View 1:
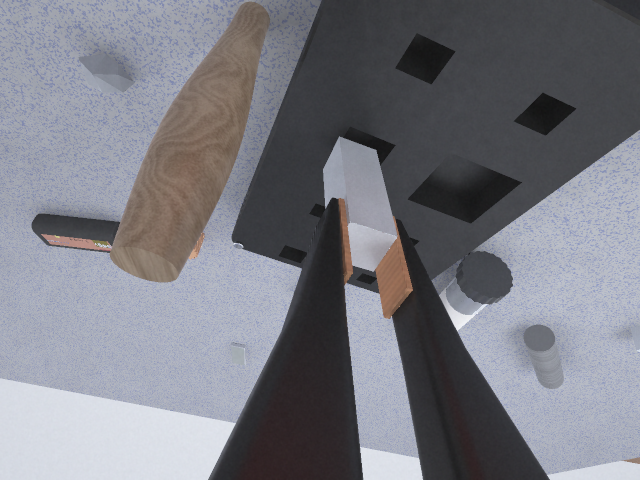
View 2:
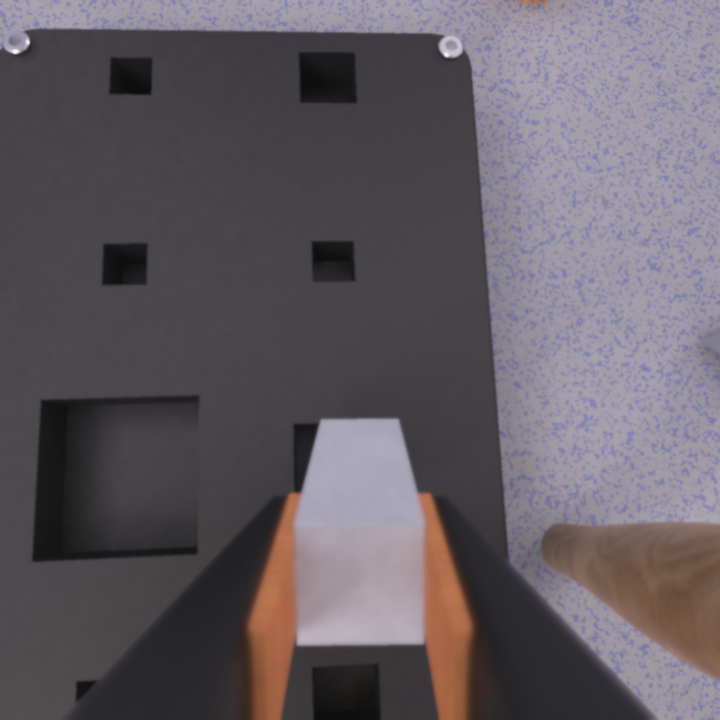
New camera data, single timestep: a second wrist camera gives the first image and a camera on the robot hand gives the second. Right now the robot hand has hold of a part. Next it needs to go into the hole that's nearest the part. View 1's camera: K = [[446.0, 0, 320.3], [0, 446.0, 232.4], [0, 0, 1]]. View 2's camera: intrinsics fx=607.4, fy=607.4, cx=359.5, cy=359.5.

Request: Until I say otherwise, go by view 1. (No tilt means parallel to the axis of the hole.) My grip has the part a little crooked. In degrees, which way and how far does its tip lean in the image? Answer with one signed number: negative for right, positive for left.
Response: 10°
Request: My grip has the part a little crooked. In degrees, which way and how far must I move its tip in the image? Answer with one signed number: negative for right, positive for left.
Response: -10°
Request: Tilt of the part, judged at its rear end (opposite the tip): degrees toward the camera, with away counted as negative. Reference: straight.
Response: 16°
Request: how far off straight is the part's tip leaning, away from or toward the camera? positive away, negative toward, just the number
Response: +16°
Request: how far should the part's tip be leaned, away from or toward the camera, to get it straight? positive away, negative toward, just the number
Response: -16°
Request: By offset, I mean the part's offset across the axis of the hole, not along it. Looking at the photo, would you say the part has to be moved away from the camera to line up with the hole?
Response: No
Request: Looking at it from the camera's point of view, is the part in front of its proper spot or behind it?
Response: behind
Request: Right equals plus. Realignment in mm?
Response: 5 mm
